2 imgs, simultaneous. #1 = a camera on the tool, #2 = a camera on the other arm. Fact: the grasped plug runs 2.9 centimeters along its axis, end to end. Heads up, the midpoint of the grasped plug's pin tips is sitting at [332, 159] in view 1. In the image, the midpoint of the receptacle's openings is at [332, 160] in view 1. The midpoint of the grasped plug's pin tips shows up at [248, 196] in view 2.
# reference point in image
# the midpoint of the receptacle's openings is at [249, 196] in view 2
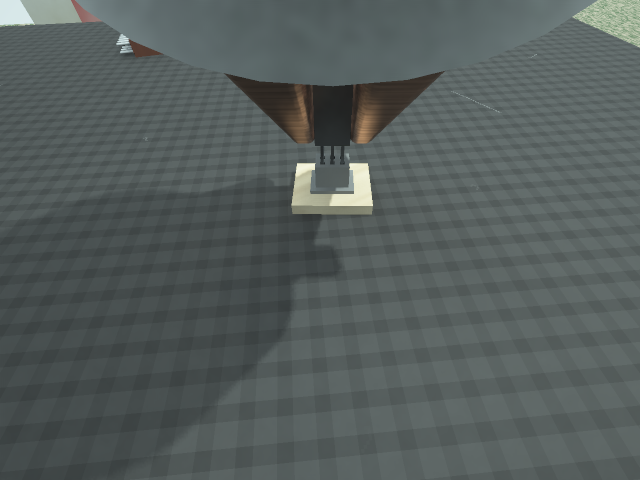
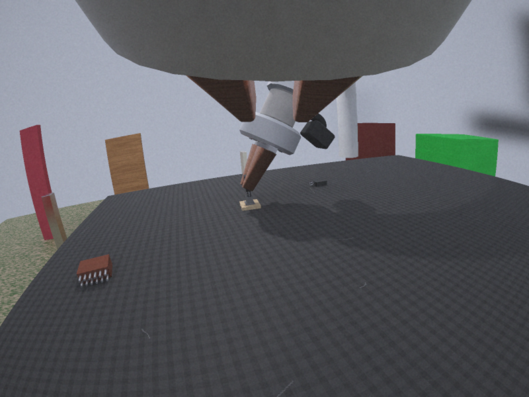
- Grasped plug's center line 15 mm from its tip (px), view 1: [332, 119]
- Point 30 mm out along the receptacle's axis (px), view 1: [333, 69]
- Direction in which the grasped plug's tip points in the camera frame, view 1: [0.02, 0.66, 0.76]
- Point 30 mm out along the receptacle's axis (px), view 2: [246, 174]
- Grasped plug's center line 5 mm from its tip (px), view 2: [248, 192]
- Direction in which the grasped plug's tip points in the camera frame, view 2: [0.07, 0.95, 0.30]
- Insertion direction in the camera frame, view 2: [0.07, 0.95, 0.30]
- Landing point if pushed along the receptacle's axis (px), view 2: [249, 196]
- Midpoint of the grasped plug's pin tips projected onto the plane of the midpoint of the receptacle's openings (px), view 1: [332, 160]
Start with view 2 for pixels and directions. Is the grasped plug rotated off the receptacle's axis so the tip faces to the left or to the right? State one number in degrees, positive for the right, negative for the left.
0.0
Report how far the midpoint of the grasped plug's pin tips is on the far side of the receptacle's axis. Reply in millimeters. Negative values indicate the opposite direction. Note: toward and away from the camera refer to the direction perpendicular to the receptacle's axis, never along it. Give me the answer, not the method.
-0.1
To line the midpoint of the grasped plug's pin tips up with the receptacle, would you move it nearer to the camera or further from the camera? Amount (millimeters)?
0.1 mm further
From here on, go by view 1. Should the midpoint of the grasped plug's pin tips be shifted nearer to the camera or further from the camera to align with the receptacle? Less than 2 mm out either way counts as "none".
none
